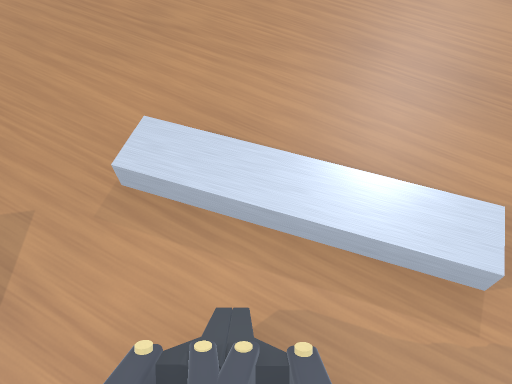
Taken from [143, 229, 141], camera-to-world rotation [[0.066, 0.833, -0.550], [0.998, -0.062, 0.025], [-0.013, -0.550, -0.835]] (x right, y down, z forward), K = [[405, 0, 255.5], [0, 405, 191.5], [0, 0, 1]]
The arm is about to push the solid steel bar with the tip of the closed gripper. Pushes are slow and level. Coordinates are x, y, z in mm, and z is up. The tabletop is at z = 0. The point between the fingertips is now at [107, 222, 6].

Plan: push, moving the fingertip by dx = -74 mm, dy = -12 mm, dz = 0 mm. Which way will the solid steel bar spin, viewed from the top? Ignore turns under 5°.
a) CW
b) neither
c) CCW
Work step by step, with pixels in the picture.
The push goes from [232, 328] to [197, 154].
In the picture, it goes mostly up.
The center of mass is at [298, 194].
The push's line passes left of the center of mass.
Pushing up, left of the center of mass, turns it clockwise.
Answer: a

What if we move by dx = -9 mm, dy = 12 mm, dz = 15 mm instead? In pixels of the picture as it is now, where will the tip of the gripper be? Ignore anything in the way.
[266, 281]

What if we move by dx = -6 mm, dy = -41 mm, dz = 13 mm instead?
[94, 308]

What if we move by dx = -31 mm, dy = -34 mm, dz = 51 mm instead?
[85, 164]
